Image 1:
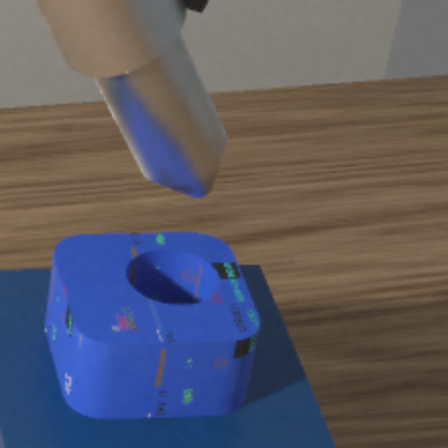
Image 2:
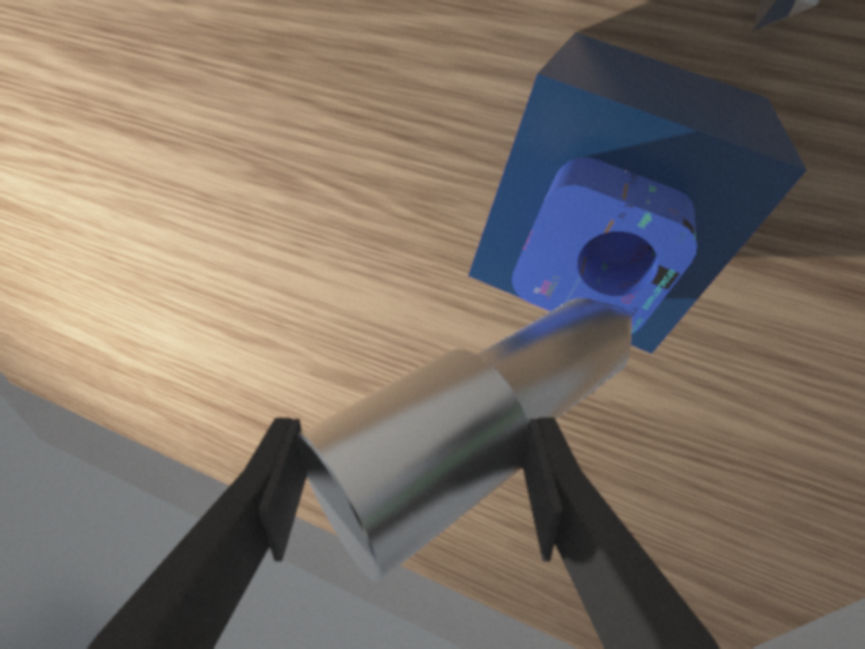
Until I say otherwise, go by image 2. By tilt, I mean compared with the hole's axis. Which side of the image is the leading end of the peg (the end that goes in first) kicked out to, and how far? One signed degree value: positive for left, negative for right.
-29°
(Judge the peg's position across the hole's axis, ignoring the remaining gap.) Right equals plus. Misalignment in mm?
4.2 mm
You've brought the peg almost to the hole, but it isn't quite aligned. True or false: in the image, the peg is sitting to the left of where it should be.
False
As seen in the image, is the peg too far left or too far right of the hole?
Too far right
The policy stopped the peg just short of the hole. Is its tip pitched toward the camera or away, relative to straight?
Its tip is pitched away from the camera.
